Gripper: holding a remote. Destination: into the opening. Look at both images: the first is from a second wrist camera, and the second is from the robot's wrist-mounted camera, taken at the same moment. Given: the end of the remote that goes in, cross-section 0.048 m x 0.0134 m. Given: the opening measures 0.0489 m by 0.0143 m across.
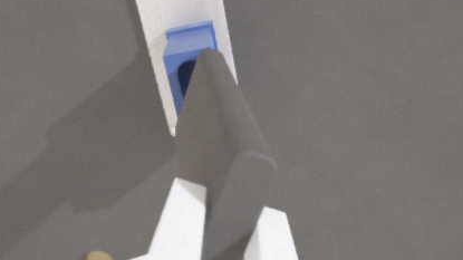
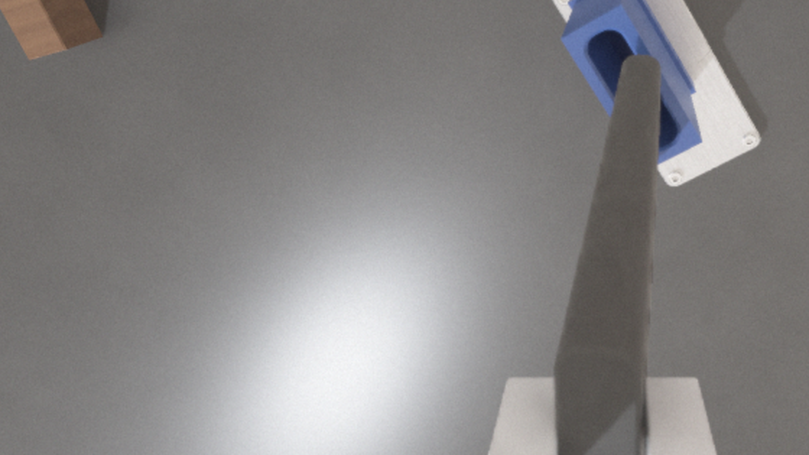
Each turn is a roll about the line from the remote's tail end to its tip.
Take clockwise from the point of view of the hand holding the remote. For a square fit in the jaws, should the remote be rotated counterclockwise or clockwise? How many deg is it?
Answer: 0°

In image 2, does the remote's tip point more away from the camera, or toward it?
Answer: away

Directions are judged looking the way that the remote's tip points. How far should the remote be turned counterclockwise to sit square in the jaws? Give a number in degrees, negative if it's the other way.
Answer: 0

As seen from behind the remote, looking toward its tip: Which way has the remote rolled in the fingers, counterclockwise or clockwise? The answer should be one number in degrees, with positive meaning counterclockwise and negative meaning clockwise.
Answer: 0
